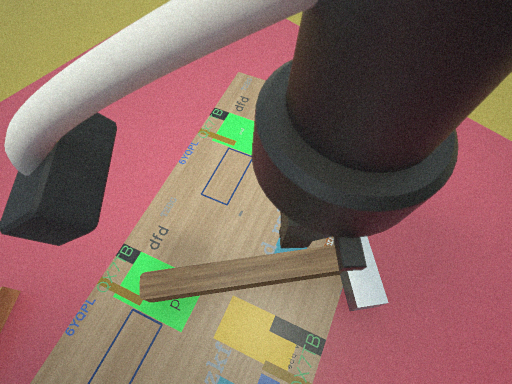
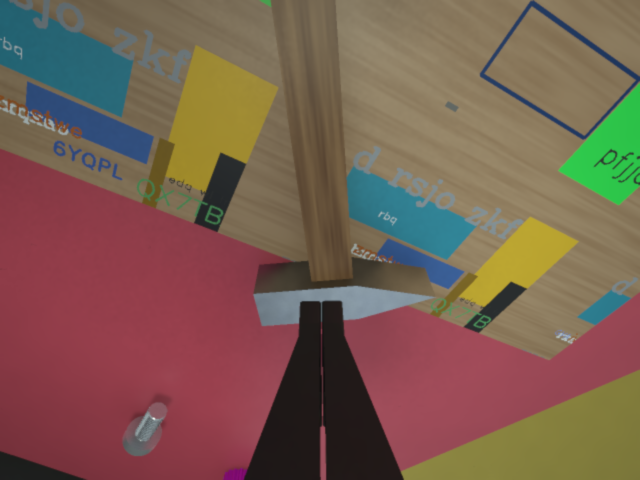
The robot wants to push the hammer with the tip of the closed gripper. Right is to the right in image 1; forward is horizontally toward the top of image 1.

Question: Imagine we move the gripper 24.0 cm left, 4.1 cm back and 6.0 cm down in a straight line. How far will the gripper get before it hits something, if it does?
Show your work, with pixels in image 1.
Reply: Path of the gripper's tip: (293, 238) to (2, 310)
Height above the table: 10.5 cm to 4.5 cm
Nothing is in the way.
Answer: All the way
